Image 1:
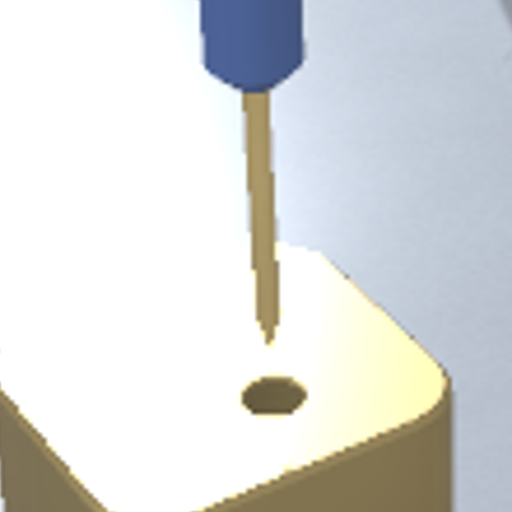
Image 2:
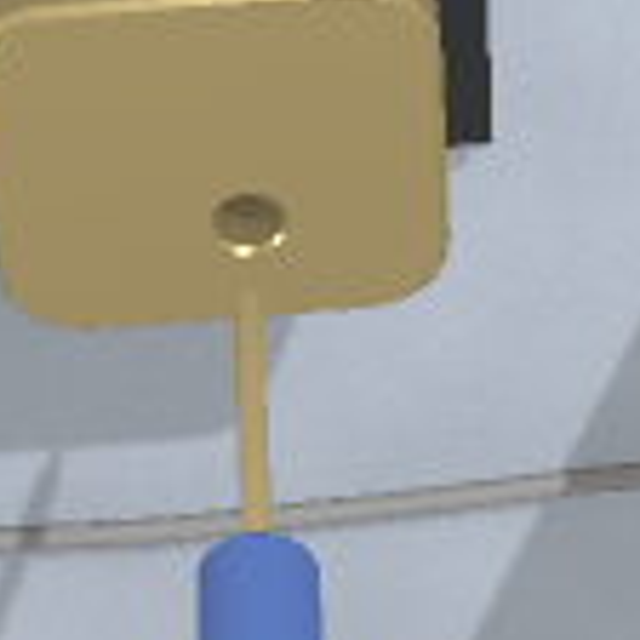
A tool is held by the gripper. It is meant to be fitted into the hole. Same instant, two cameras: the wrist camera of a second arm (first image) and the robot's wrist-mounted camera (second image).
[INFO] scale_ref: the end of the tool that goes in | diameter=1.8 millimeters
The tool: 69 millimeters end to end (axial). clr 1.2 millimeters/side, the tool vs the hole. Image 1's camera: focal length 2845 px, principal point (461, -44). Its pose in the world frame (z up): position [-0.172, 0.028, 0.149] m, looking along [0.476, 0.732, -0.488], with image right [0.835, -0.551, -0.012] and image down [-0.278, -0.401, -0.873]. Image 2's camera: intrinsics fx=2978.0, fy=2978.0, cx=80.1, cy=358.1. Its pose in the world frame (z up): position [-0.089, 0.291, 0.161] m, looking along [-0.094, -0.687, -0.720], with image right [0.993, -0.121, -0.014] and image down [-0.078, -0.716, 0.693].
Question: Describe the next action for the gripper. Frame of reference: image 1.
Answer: It's lined up and straight, so slide it straight in.
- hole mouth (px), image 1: (273, 396)
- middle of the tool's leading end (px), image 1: (269, 347)
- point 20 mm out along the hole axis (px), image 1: (260, 160)
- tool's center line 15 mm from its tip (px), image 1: (259, 168)
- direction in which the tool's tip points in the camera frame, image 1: [0.01, 0.87, 0.49]
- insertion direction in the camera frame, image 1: [0.01, 0.87, 0.49]
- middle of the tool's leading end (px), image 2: (246, 281)
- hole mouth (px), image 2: (248, 224)
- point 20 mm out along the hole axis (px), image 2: (258, 458)
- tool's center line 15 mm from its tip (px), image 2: (253, 459)
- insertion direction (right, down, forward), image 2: [0.01, -0.69, 0.72]
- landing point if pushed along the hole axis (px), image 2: (244, 229)
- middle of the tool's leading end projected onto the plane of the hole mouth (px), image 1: (272, 400)
